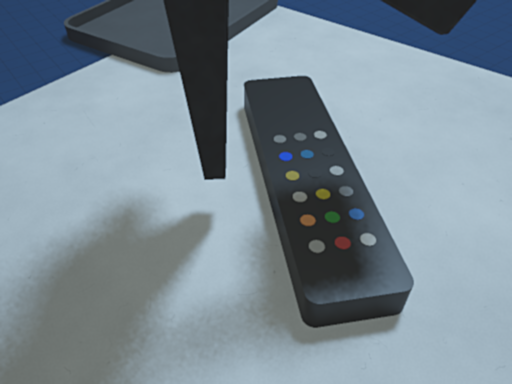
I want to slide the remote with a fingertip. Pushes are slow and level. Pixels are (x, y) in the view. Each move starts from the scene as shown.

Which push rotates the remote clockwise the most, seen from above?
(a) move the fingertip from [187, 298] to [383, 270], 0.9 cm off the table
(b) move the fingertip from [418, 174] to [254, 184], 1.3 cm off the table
(b)
